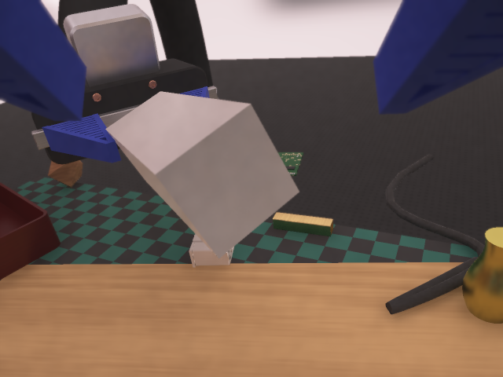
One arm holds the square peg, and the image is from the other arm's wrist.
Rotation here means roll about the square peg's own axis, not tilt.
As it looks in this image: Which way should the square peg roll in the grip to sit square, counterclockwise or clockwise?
Clockwise
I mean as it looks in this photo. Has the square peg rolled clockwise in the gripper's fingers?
No
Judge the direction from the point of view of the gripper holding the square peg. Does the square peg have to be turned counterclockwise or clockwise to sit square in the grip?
Counterclockwise
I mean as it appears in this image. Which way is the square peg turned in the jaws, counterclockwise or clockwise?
Counterclockwise
